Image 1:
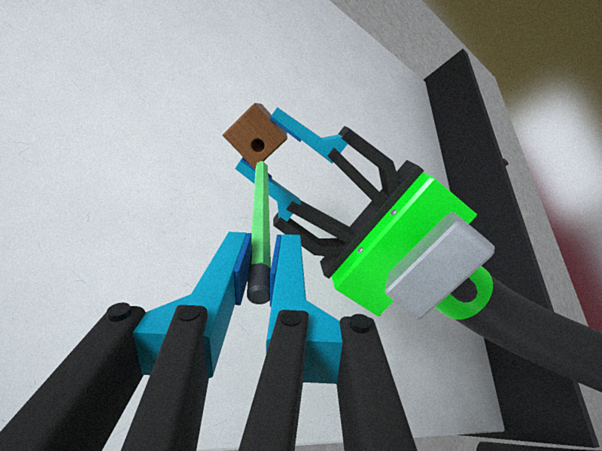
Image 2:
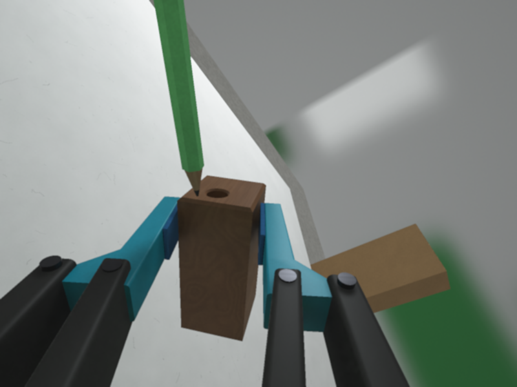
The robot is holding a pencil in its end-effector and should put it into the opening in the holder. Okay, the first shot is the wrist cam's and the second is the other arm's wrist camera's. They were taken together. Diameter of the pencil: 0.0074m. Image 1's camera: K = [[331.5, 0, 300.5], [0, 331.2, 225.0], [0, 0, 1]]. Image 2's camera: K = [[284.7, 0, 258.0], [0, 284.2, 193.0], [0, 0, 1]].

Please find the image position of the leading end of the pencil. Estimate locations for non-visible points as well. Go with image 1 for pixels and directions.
(261, 161)
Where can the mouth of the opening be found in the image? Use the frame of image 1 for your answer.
(257, 145)
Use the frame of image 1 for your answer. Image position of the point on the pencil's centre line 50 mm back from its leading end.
(261, 193)
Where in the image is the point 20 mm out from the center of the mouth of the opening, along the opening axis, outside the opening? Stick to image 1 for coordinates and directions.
(255, 149)
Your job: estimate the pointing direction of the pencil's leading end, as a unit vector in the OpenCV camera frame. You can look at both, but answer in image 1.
[-0.10, -0.48, 0.87]
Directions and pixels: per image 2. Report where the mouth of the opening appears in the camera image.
(217, 193)
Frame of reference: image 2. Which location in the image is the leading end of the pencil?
(197, 196)
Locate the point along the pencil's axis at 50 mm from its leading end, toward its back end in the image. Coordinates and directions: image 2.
(174, 35)
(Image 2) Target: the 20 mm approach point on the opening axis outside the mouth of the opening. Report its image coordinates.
(218, 141)
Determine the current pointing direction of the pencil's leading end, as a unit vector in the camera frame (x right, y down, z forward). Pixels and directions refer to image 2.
[0.02, 0.86, 0.51]
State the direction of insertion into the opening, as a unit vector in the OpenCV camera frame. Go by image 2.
[-0.08, 0.92, 0.38]
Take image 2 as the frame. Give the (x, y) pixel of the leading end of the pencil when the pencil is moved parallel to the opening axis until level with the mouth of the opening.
(197, 199)
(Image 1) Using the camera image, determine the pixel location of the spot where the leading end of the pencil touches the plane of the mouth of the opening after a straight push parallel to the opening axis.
(261, 160)
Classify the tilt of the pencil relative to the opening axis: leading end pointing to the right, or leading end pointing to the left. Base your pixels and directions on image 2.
Right
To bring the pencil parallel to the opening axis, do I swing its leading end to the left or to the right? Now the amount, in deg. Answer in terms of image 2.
Left, 7 deg
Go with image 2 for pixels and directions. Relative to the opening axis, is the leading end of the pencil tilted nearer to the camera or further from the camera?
Further
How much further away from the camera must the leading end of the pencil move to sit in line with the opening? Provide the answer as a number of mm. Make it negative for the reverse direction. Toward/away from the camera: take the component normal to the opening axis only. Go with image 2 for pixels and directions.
6
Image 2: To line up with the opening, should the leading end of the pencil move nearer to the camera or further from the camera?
Further
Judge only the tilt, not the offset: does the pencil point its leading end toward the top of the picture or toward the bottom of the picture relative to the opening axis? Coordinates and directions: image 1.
Up
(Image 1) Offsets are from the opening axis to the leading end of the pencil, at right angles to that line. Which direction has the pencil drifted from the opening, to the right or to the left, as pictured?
It has drifted to the right.
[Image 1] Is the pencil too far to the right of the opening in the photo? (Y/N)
Y
